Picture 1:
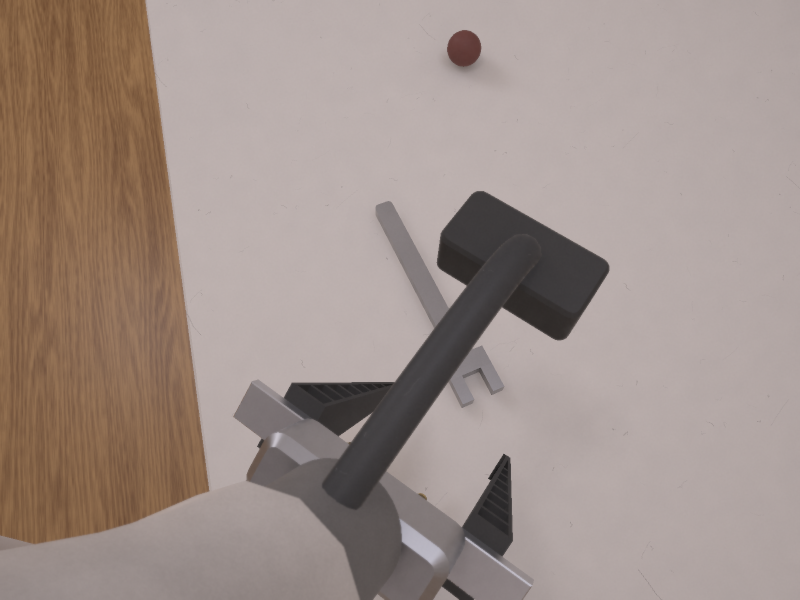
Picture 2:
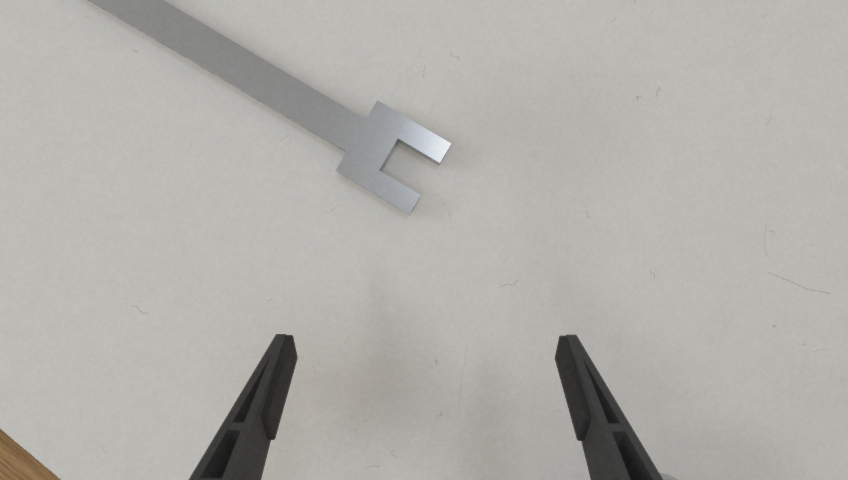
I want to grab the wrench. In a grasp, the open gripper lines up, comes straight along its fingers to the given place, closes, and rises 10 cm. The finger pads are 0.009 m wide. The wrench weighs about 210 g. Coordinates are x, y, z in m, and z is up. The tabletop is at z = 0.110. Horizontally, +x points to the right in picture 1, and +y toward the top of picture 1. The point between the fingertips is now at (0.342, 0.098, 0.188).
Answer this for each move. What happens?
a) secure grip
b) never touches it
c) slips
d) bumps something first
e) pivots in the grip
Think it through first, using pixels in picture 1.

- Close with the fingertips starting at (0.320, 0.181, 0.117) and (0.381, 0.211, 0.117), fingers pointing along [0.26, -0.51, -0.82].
Open fingertips: (407, 342) and (488, 305)
Their height above the table: 0.007 m
Way in: clear.
The fingers overlap it by 0.005 m from their tips.
Width at the pads: 0.014 m
Once gripped, the pads press on it head-on.
Weight: about 210 g
Center of mass: (433, 303)
The pads can hold that.
Answer: a
